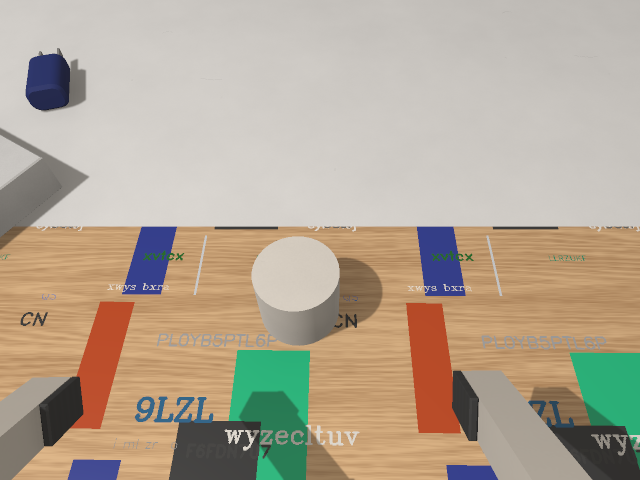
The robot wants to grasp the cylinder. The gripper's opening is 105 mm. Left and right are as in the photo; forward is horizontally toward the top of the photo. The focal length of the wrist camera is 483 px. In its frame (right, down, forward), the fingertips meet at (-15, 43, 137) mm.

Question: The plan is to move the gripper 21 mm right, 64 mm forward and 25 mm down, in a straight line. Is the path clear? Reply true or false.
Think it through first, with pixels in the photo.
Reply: Path of the gripper's tip: (266, 392) to (336, 253)
Height above the table: 77 mm to 51 mm
Nothing is in the way.
Answer: true
